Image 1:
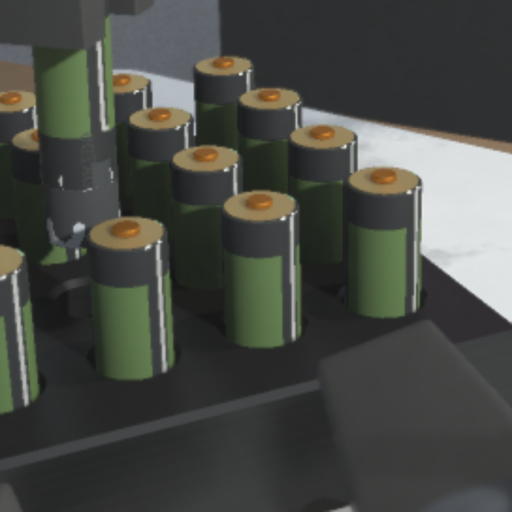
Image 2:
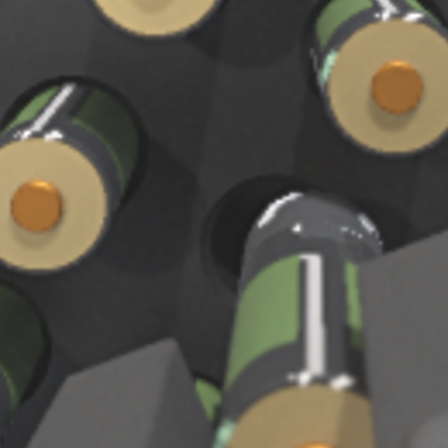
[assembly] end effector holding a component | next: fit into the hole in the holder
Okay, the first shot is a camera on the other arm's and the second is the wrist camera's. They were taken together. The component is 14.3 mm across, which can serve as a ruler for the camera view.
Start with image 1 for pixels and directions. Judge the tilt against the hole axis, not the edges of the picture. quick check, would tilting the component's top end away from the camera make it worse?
yes
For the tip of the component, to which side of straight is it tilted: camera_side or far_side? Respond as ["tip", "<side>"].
["tip", "camera_side"]
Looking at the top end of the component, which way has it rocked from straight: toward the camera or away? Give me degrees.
Away from the camera, 2°
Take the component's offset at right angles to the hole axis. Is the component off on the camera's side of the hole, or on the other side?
the camera's side
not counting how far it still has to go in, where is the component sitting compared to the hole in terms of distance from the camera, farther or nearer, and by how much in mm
nearer, 5.1 mm
